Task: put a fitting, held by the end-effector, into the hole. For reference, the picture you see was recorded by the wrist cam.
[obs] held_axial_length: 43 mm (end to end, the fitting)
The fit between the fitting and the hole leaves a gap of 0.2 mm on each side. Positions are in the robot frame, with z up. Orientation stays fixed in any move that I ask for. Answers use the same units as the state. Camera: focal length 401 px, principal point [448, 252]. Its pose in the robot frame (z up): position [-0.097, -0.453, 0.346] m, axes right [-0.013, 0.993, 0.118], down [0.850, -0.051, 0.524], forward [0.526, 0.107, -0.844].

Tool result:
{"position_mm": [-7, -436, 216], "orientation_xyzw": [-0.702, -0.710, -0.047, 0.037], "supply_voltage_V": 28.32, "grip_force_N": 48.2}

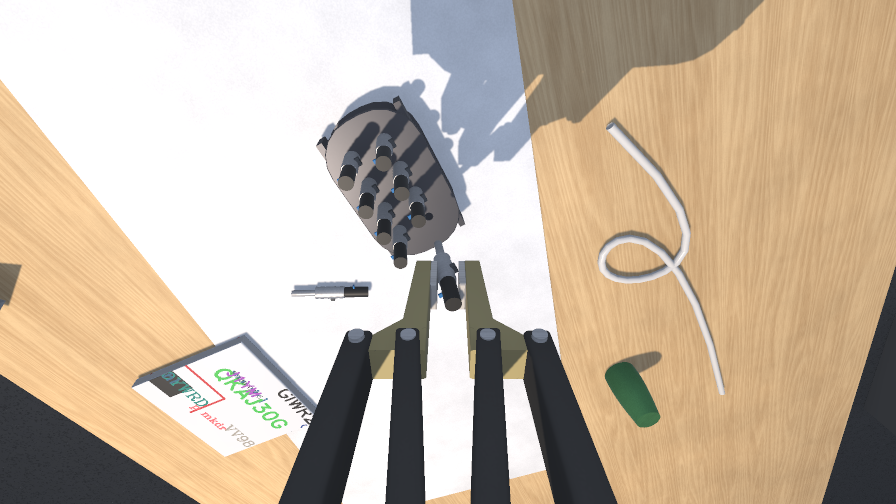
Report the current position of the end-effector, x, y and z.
[-7, -436, 216]
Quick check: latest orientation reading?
[-0.702, -0.710, -0.047, 0.037]
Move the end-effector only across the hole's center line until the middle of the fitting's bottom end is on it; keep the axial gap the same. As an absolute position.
[-7, -438, 216]
